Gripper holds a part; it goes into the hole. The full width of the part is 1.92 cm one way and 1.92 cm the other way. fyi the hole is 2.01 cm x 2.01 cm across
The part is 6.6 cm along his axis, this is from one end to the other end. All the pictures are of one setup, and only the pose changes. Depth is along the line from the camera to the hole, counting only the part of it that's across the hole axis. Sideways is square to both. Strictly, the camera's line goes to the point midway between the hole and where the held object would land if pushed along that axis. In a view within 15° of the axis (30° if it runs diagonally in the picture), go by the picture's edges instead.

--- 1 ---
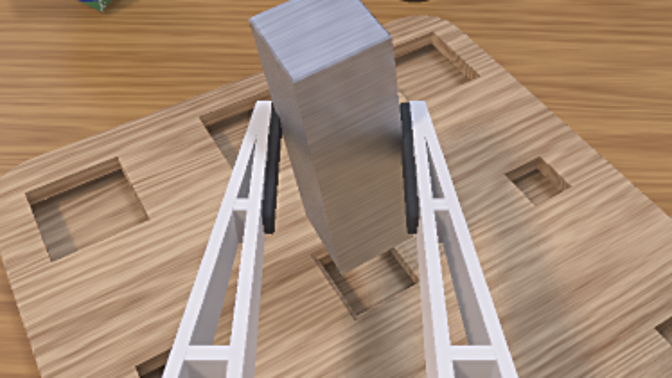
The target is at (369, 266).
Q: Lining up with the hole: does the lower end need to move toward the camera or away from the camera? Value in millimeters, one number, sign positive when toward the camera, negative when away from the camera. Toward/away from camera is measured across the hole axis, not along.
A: -5.3
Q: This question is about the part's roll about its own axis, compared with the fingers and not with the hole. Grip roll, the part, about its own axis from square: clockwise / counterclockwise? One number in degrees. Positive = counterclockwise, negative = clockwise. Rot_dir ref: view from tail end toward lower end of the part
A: +27.7
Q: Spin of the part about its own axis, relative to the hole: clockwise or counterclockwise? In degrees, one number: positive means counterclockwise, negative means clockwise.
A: -3.4
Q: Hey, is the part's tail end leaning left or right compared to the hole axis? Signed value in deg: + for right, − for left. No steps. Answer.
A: -6.9
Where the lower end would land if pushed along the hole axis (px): (357, 283)
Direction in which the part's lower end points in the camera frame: [0.12, 0.65, 0.75]

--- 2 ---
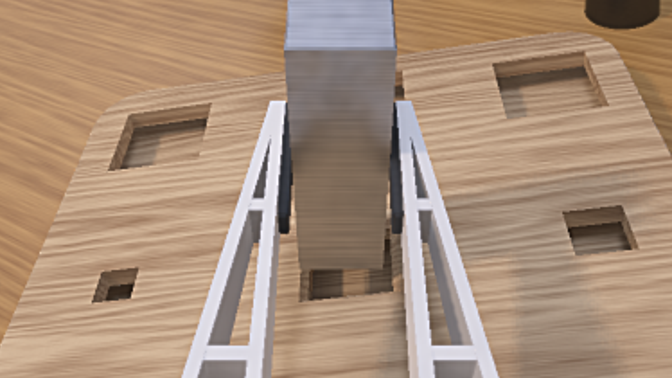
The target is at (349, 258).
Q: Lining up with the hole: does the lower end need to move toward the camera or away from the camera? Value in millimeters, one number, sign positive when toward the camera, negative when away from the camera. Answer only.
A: +2.2
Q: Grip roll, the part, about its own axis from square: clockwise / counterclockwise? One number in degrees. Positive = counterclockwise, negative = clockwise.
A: 0.0
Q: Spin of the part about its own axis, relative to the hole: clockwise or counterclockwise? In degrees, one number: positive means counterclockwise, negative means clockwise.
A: -0.3
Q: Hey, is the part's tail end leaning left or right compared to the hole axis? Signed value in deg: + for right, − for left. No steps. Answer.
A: +8.3
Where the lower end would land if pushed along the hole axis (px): (345, 252)
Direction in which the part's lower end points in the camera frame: [0.00, 0.71, 0.71]

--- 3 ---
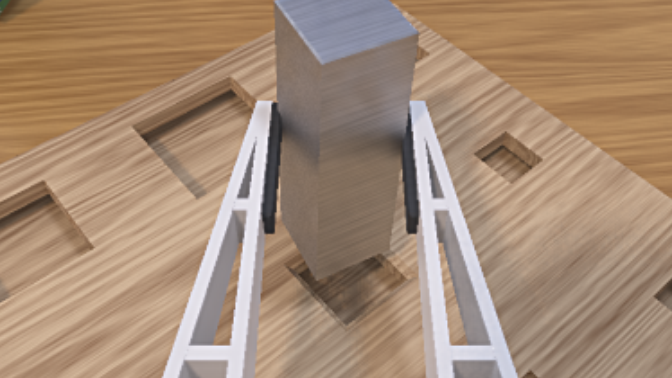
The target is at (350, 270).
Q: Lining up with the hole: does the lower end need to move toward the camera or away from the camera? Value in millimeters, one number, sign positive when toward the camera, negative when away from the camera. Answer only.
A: +3.0
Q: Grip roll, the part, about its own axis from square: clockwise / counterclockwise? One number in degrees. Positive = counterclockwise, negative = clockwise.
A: +27.9
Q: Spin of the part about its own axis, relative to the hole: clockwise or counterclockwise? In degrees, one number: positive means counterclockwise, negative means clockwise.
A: -12.8
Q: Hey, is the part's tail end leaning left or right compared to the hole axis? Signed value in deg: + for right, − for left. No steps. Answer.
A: 0.0
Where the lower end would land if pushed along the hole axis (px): (333, 258)
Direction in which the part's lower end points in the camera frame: [-0.04, 0.70, 0.71]

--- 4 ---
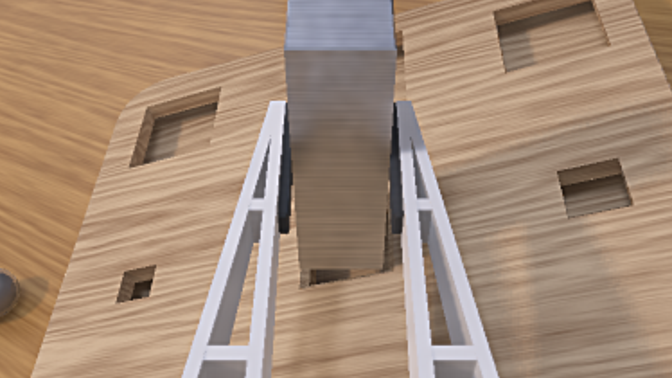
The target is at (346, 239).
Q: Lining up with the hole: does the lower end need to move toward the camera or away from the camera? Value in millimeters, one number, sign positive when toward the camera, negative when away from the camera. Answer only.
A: -1.6
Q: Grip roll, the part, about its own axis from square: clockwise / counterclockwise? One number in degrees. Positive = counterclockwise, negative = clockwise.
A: 0.0
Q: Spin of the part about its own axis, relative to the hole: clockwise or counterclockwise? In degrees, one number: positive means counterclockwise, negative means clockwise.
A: +0.9
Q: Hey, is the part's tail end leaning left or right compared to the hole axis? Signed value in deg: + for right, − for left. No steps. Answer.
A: +17.7
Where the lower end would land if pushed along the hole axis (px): (346, 245)
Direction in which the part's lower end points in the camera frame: [0.00, 0.71, 0.71]

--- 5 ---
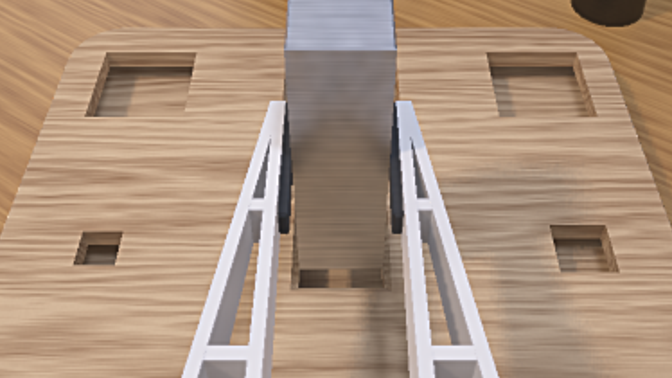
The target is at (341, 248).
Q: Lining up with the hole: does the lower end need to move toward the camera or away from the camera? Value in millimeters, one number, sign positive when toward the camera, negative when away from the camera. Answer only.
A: 0.0
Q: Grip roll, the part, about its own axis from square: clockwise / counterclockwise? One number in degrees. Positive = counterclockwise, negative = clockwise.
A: 0.0
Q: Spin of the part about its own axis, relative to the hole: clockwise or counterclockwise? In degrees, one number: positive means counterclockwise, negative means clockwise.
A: 0.0
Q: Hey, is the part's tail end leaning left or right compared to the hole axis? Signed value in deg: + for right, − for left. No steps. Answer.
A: 0.0
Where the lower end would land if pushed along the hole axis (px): (341, 248)
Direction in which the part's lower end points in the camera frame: [0.00, 0.71, 0.71]

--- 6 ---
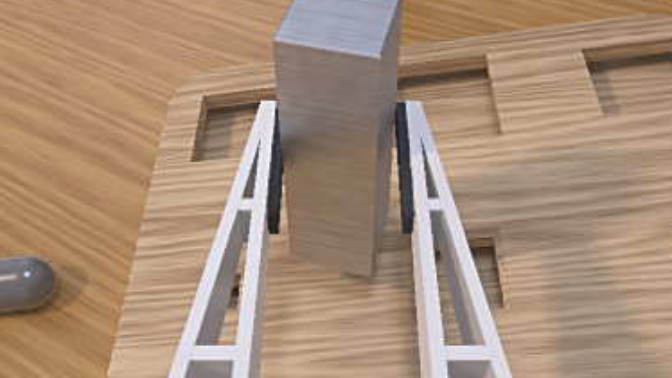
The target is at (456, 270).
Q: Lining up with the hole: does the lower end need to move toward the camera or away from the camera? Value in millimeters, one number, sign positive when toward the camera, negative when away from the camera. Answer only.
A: +7.9
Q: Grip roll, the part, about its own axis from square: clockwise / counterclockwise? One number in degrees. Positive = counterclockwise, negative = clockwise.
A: -14.5
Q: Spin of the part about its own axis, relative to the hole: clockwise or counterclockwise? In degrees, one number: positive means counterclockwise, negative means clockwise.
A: -14.5
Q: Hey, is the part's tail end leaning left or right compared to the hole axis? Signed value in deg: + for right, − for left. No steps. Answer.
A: +9.5
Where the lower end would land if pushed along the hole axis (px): (348, 263)
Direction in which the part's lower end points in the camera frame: [0.00, 0.71, 0.71]

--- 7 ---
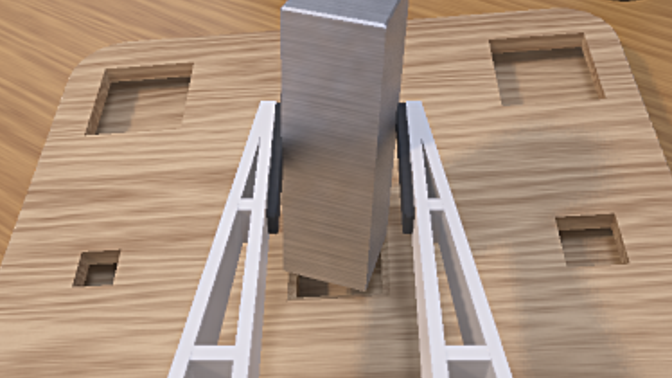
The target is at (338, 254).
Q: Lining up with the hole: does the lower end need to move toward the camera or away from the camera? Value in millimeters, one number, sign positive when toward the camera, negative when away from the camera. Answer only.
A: -2.2
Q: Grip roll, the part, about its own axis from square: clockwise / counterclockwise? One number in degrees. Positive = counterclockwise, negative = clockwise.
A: -16.8
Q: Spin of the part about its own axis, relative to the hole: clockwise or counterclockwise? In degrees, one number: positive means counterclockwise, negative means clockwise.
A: -16.5
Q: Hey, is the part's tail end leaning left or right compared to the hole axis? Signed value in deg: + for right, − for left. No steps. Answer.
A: +9.3
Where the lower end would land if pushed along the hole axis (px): (338, 262)
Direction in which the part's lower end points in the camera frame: [-0.04, 0.82, 0.57]

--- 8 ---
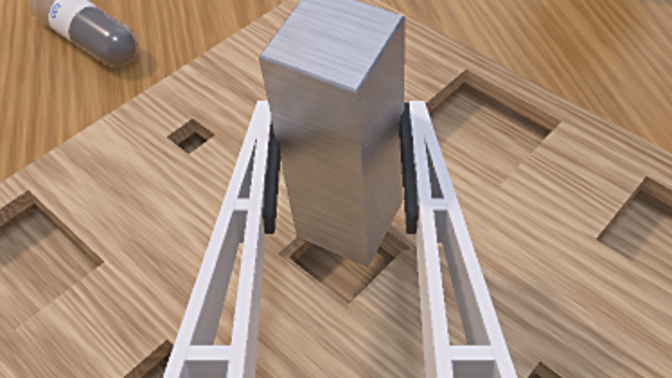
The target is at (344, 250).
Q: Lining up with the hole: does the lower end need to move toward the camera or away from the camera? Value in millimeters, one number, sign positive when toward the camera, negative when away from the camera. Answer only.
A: +2.6
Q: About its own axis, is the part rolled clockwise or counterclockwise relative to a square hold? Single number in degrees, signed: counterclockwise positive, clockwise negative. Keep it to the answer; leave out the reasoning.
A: -27.1
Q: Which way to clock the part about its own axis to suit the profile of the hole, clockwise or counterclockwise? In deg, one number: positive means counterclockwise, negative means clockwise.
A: -14.5
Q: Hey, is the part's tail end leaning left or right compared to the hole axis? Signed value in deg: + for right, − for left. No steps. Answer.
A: -2.9
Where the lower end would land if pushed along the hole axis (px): (349, 242)
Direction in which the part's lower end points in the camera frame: [0.05, 0.60, 0.80]
